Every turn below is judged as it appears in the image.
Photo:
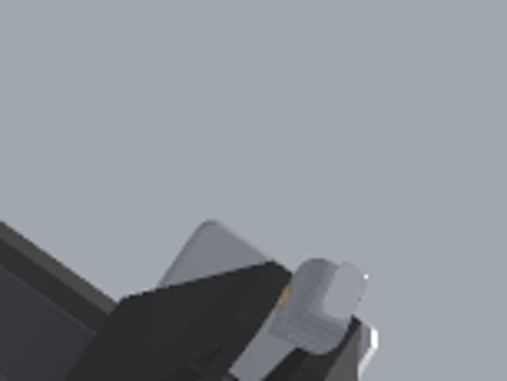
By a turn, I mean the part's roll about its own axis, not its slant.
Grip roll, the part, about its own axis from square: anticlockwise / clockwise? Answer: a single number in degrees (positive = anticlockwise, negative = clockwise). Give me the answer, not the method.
11
